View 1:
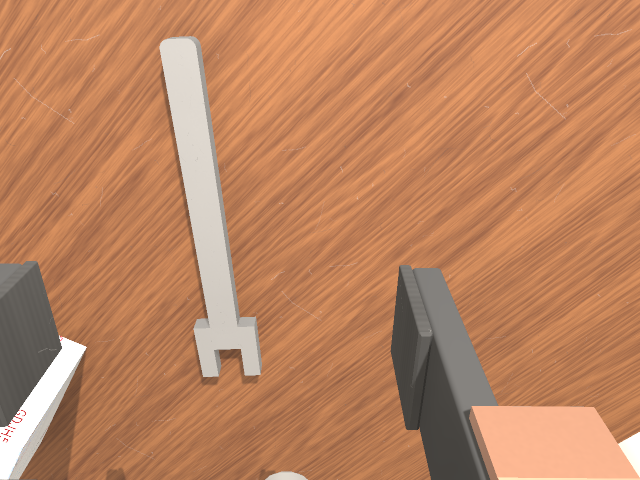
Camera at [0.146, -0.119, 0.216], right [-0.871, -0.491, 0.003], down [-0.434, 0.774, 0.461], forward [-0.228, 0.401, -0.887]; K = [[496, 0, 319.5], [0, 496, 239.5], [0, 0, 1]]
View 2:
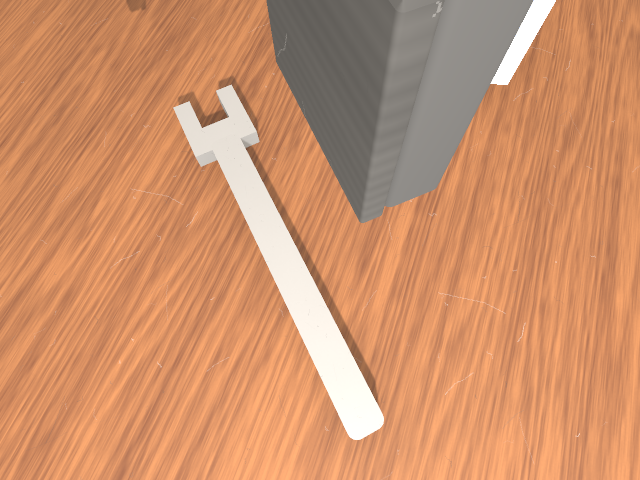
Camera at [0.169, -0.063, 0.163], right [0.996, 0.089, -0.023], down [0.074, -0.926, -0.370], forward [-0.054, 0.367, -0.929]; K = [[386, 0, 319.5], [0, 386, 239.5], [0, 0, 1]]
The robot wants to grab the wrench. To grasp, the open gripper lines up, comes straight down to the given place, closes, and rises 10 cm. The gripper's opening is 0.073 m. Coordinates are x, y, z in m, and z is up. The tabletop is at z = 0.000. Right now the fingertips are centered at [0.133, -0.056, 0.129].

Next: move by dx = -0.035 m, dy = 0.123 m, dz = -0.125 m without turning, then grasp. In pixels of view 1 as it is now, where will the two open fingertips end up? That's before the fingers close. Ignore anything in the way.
[161, 361] and [293, 362]

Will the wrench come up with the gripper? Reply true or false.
true

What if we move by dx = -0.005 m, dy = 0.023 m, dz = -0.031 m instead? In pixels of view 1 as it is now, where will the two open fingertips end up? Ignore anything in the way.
[97, 307] and [349, 310]

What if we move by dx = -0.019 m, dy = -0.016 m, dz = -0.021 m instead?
[188, 239] and [484, 243]

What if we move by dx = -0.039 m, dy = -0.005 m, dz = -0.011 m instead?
[236, 329] and [532, 332]

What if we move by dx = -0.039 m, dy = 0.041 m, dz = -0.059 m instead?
[201, 336] and [399, 338]

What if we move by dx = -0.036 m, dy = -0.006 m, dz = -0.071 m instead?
[254, 216] and [461, 218]

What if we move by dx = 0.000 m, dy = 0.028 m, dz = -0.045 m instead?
[95, 286] and [326, 289]
